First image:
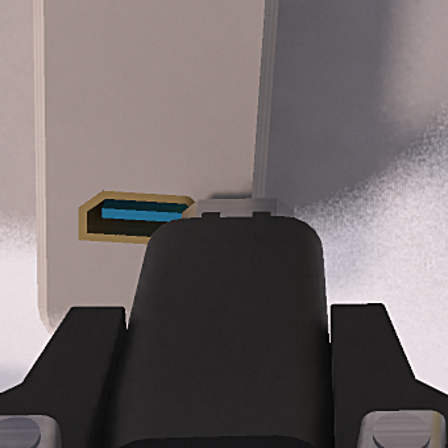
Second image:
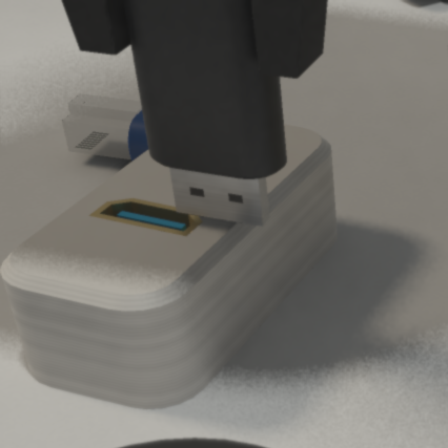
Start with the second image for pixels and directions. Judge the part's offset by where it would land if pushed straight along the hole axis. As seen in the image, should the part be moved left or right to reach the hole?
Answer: Left
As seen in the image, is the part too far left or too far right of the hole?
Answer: Too far right
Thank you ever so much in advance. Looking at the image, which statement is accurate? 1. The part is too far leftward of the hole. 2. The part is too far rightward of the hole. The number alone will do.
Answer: 2
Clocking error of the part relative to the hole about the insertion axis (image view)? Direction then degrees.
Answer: CCW 5 deg
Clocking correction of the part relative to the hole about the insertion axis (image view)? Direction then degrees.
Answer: CW 5 deg
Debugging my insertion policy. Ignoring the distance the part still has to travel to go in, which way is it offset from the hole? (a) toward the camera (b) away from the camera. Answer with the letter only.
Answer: a
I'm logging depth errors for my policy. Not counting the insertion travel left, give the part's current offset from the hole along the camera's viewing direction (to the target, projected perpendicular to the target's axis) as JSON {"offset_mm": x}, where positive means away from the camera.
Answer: {"offset_mm": -4.8}
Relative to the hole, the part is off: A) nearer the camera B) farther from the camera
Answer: A
